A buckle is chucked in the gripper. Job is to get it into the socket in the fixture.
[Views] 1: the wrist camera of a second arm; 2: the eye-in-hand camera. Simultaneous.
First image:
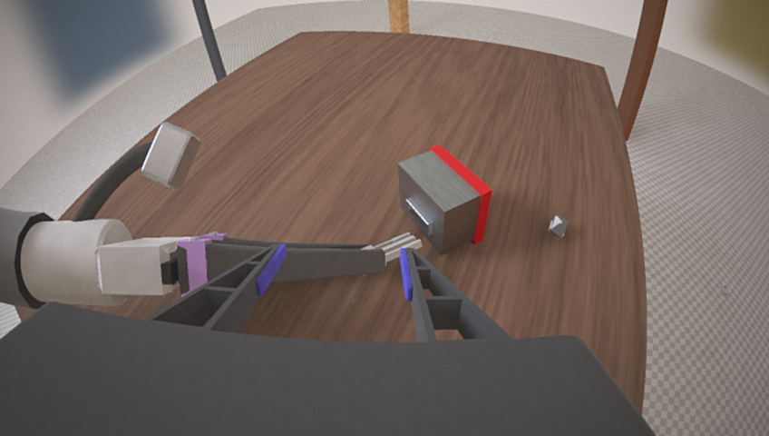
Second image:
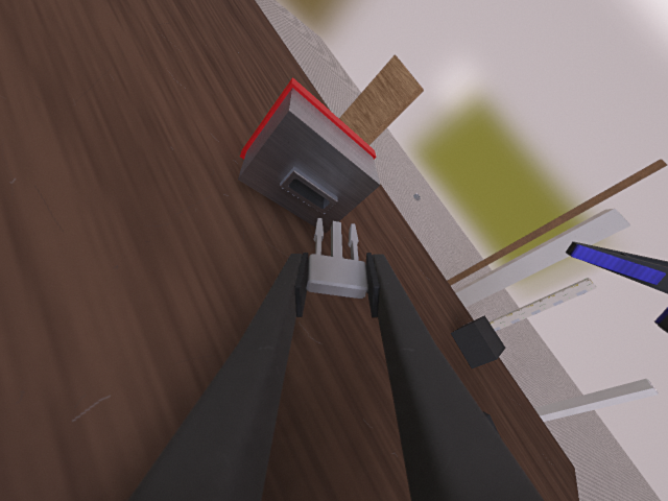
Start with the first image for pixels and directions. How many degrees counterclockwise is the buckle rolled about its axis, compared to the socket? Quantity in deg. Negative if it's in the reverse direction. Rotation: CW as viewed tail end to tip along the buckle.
29
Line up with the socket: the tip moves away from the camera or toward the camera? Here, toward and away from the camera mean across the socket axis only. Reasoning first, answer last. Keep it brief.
The first image: tip at [415, 239], socket at [416, 217]
The second image: tip at [335, 224], socket at [309, 194]
Let g be the gap along the axis, d the offset away from the first image's camera, and s the offset downward in the first image
s ≈ 13.7 mm
In the first image it looks 7.2 mm out along the axis: 0.93 g + 0.36 d - 0.01 s = 7.2
In the second image it looks 14.2 mm across the axis (right is positive): -0.97 d + 0.25 s = 14.2
Solving: g = 12.2 mm, d = -11.1 mm
Answer: away
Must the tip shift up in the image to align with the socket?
yes
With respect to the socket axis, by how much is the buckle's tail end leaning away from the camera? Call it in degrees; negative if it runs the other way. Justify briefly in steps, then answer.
If it were straight, the buckle would be seen about 71° from end-on
It's seen about 72° from end-on
Its tail end leans 72 - 71 = 1° away from the camera, so its tip points toward the camera
Answer: 1
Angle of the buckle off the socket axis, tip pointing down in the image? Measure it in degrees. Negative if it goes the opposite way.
2
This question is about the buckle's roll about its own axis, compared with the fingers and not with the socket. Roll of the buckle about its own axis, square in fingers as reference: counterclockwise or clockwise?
clockwise
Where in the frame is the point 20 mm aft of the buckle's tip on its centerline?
[389, 250]
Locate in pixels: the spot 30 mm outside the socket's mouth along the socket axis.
[380, 233]
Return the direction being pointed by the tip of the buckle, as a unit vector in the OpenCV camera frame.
[0.90, -0.36, 0.24]
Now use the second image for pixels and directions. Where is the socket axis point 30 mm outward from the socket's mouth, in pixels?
[309, 232]
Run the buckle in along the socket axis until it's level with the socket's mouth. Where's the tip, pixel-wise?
[334, 210]
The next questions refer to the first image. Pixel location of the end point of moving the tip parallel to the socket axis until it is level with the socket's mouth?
[429, 232]
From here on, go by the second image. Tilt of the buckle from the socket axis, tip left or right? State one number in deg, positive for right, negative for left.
2
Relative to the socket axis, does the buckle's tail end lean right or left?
left
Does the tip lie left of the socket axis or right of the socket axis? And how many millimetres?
right, 13.4 mm
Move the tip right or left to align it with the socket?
left
